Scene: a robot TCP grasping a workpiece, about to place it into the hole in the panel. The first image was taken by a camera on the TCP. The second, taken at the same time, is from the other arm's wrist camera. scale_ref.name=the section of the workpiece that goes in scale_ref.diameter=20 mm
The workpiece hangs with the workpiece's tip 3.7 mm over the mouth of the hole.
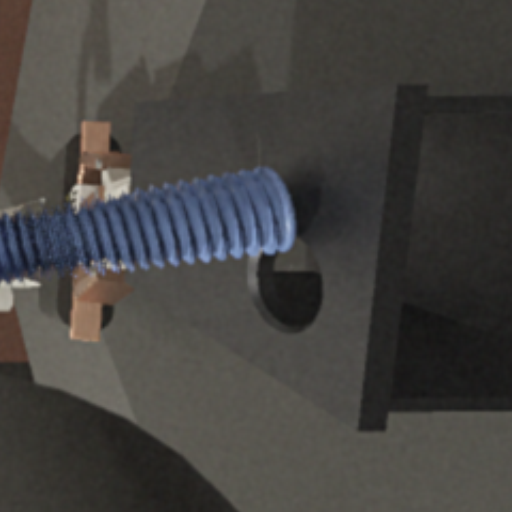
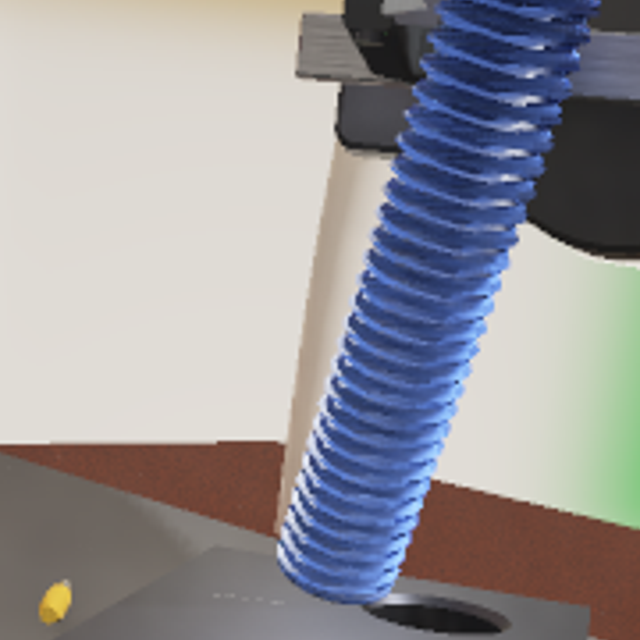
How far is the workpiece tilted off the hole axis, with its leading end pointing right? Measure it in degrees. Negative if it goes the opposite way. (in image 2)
-10
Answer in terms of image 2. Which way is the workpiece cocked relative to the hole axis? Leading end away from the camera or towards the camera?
Away
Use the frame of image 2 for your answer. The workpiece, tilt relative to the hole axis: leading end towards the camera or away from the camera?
Away
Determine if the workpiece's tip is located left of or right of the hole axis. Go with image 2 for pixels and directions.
Left
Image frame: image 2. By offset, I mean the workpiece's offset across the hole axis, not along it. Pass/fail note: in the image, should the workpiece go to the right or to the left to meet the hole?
To the right
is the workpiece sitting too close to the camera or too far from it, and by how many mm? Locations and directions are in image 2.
too far from the camera, 3.8 mm
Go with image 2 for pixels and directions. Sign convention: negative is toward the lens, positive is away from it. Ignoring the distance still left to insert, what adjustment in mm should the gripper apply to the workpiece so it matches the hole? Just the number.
-3.8
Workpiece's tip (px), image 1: [277, 208]
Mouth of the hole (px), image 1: [281, 280]
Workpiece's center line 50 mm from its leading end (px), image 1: [48, 242]
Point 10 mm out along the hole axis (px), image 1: [238, 281]
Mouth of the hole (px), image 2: [435, 613]
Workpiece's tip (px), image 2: [333, 571]
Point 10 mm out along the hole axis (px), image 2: [445, 551]
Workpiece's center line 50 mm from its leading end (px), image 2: [430, 274]
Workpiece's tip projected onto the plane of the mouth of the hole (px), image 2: [330, 593]
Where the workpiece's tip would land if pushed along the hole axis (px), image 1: [293, 208]
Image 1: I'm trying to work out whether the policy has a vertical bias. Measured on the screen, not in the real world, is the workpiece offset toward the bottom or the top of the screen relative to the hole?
Top
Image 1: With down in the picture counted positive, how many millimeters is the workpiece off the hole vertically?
-16.5 mm
